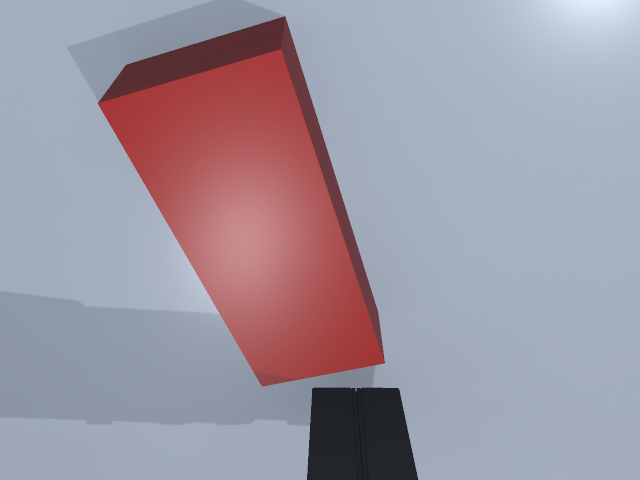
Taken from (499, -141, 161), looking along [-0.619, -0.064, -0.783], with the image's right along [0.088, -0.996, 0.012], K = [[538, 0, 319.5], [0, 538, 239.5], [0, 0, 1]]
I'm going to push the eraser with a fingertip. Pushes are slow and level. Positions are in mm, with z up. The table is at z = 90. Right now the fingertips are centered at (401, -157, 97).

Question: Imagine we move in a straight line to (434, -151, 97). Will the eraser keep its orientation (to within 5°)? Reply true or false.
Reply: false

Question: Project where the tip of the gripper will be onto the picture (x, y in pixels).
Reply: (343, 308)

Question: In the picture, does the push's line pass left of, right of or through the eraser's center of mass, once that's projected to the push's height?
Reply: Right of it

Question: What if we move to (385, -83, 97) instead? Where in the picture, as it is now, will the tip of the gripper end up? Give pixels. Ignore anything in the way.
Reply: (3, 450)
